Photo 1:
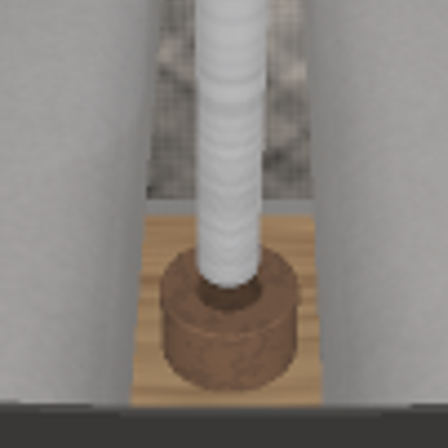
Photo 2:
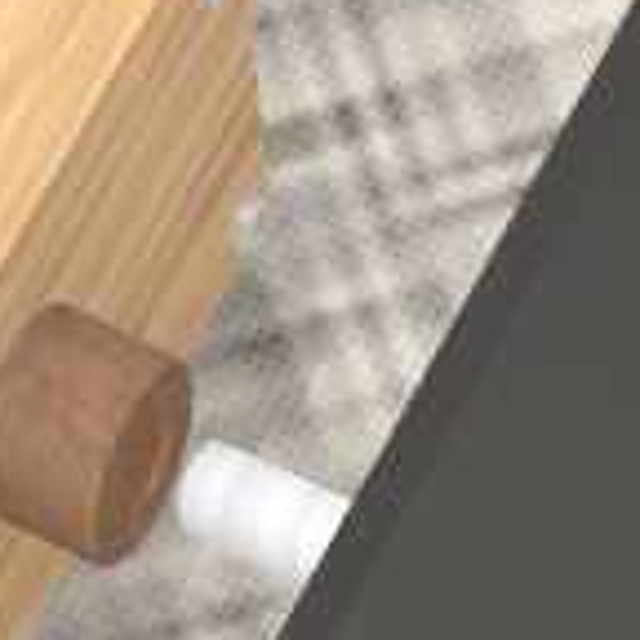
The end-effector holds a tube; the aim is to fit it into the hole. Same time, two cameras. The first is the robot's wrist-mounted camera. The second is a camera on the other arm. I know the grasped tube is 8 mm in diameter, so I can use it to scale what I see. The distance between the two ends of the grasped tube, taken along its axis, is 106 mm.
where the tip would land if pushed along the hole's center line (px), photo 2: (142, 457)
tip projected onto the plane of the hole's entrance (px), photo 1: (228, 292)
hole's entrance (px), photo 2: (144, 466)
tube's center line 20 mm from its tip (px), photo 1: (229, 160)
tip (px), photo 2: (201, 486)
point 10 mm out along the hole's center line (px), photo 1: (228, 233)
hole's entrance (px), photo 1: (229, 285)
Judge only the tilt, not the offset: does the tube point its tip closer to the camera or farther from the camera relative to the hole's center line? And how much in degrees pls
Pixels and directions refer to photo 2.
6 deg farther
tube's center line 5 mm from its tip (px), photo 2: (251, 508)
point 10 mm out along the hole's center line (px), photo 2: (244, 515)
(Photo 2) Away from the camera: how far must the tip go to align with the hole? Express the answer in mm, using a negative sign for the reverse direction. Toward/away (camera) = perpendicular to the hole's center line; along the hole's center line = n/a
1.1
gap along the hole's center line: 5.8 mm
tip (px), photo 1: (227, 262)
